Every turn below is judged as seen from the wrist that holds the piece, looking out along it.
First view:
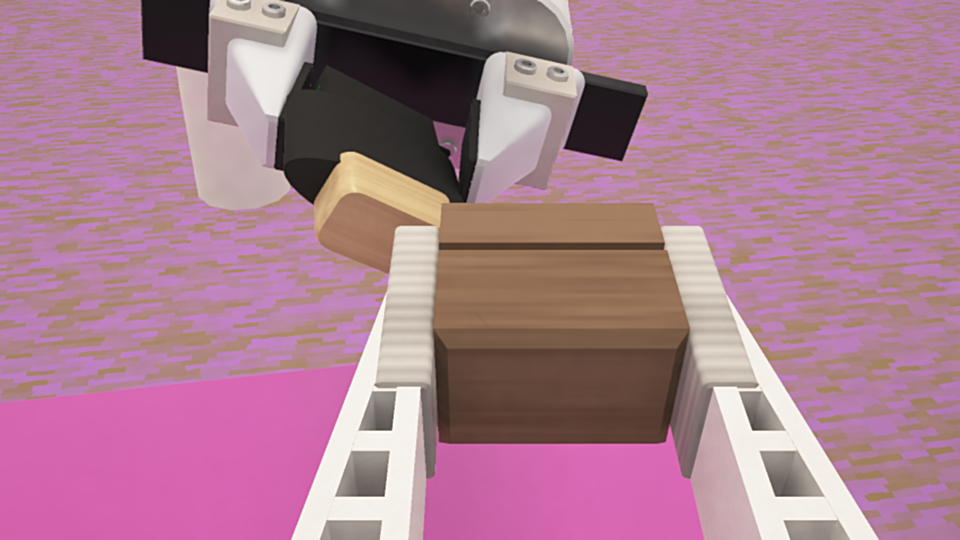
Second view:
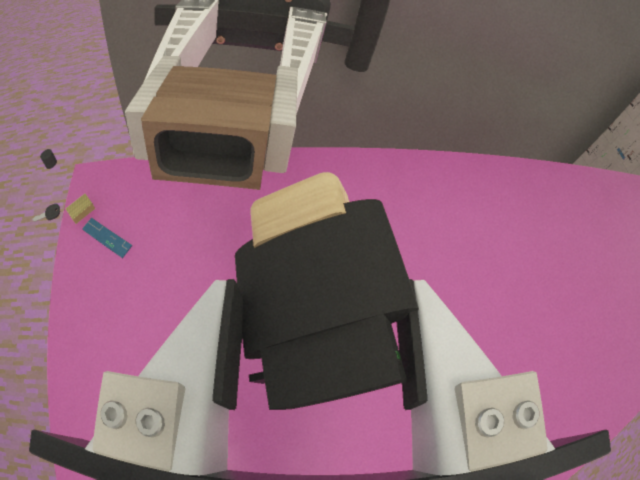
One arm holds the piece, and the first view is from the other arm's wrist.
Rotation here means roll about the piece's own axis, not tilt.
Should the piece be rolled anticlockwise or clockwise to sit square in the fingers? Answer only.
clockwise

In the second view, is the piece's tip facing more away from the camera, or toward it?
away
